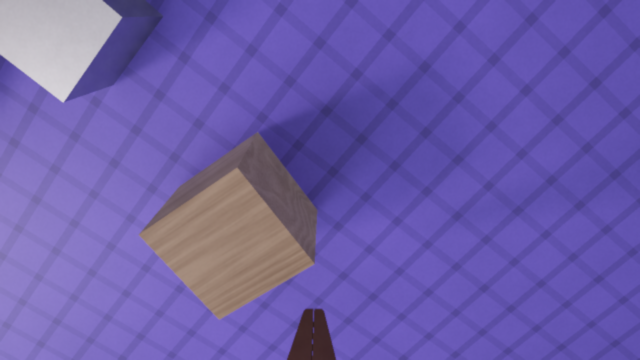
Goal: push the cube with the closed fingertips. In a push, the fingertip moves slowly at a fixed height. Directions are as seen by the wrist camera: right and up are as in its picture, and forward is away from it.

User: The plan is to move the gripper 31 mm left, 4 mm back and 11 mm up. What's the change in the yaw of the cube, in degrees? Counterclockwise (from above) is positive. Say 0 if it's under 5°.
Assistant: -30
